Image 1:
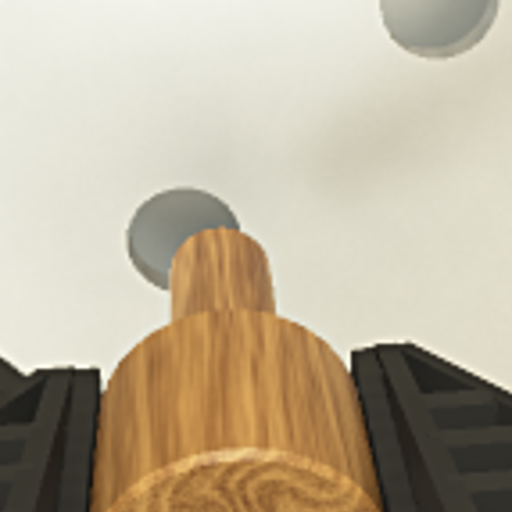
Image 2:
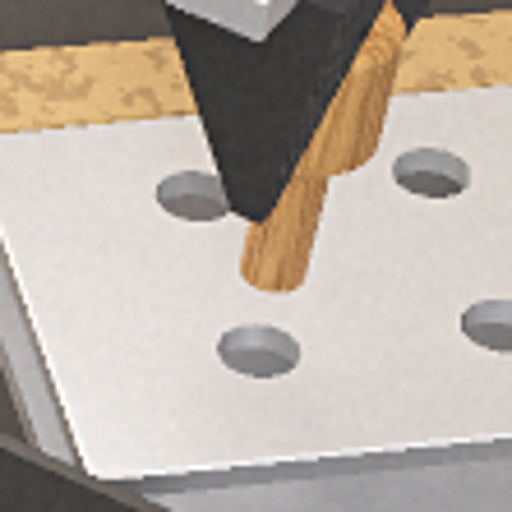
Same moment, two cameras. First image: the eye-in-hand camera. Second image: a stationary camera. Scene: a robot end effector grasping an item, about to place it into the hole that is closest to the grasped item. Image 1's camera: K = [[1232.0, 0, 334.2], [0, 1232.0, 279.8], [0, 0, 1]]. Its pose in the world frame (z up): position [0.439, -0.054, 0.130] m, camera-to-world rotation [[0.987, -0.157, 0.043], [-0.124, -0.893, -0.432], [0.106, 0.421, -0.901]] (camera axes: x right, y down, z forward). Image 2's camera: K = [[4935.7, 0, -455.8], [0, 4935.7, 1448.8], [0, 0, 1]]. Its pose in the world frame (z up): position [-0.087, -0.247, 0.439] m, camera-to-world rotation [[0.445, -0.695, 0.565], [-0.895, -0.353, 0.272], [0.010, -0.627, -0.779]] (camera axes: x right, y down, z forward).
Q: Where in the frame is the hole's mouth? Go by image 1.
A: (184, 241)
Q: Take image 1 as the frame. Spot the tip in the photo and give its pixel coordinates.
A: (220, 272)
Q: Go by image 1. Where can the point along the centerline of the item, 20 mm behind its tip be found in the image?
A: (229, 397)
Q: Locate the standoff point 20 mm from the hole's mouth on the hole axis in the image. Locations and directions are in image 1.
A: (183, 335)
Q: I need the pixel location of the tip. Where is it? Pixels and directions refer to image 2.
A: (272, 270)
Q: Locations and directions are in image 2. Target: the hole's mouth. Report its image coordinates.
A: (259, 350)
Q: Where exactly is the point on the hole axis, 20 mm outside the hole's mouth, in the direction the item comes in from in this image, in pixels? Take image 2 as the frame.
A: (277, 228)
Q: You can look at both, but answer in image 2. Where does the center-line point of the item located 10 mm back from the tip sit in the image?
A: (286, 210)
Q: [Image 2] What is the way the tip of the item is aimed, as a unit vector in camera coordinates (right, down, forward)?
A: [-0.07, 0.60, 0.80]
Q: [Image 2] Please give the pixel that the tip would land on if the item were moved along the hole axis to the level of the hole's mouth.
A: (262, 334)
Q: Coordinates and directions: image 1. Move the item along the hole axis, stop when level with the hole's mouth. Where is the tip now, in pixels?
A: (218, 228)
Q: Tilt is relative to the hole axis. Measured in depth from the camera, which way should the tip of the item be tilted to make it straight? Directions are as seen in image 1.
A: Away from the camera
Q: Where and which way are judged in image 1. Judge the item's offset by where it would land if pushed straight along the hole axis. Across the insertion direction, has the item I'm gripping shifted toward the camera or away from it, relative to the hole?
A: It has shifted toward the camera.
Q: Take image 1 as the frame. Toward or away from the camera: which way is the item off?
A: Toward the camera
